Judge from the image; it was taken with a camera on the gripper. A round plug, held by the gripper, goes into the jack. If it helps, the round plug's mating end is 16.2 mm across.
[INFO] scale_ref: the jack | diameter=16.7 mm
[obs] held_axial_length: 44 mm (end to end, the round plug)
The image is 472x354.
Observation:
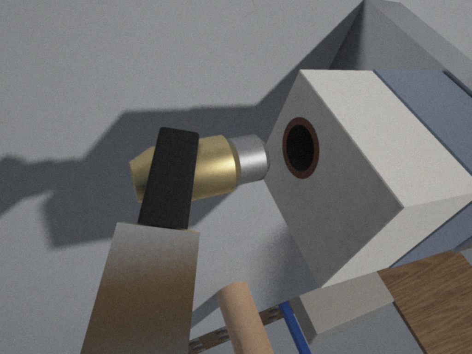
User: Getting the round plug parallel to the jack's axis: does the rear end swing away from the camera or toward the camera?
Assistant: Toward

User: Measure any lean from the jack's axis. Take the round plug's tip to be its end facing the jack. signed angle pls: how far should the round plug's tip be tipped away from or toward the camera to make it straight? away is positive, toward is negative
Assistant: +6°

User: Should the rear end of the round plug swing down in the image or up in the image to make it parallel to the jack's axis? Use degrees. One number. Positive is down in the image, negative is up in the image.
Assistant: -5

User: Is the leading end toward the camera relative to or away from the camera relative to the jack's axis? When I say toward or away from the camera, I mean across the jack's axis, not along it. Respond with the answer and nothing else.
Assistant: Away

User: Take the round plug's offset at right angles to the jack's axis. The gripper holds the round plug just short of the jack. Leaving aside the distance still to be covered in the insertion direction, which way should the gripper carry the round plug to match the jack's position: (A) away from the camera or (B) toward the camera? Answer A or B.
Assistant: B

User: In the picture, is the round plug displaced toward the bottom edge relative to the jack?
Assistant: Yes

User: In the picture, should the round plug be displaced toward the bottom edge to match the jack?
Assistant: No

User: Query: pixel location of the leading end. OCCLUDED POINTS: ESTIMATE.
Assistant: (262, 156)

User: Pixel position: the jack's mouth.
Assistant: (299, 148)

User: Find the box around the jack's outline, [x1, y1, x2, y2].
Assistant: [286, 124, 314, 171]

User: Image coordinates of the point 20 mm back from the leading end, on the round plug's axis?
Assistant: (208, 167)

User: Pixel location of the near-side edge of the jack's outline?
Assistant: (314, 146)

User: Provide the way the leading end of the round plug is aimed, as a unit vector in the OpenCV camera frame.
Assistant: [0.93, -0.20, 0.32]

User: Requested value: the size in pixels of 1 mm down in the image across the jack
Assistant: 2.8

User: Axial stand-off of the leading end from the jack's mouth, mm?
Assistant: 13 mm

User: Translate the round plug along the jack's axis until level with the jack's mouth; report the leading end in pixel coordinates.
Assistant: (294, 152)

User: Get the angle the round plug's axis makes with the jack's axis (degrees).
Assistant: 8°
